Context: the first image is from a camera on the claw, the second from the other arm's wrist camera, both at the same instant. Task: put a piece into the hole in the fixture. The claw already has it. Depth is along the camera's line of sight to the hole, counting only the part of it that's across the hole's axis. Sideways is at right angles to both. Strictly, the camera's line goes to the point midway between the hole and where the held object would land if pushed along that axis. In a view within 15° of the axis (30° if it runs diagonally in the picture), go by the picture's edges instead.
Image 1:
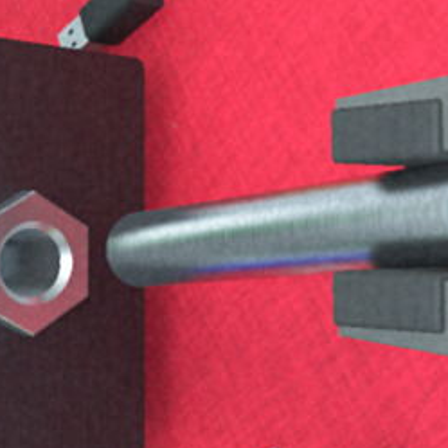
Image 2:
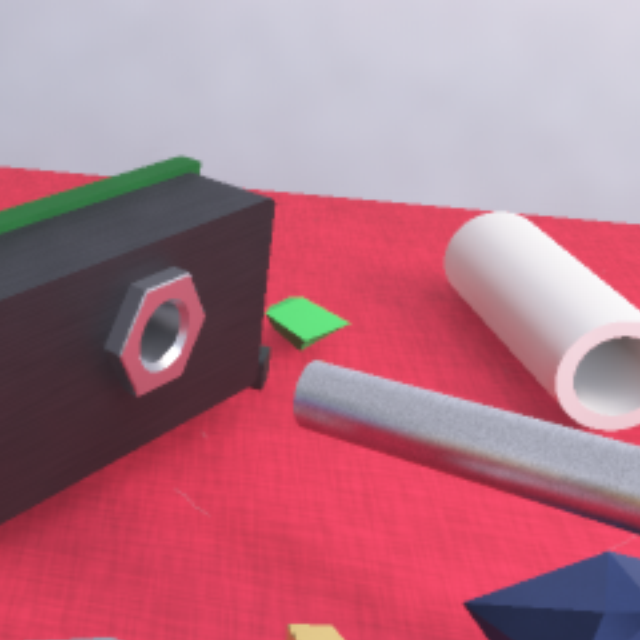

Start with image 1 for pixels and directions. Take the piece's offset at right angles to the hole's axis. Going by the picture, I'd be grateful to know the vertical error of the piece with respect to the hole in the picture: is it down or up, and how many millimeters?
Up, 3.1 mm
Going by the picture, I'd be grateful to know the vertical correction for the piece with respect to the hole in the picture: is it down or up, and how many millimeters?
Down, 3.1 mm
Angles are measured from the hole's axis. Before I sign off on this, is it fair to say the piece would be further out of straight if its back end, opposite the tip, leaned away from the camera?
No
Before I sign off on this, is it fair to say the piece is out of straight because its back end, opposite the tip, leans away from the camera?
No
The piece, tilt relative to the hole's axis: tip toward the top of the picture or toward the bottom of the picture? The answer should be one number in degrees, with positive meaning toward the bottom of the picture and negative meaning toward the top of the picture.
3.8
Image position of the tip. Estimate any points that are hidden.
(140, 249)
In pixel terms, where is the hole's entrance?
(34, 263)
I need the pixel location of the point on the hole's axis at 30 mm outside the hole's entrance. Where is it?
(124, 265)
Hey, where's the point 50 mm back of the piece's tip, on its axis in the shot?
(310, 229)
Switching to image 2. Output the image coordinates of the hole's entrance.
(165, 335)
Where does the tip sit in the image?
(310, 394)
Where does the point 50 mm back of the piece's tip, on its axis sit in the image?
(584, 474)
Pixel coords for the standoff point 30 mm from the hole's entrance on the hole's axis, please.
(281, 389)
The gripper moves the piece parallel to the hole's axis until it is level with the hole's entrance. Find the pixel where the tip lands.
(173, 331)
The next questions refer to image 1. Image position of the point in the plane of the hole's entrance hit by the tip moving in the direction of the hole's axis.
(35, 248)
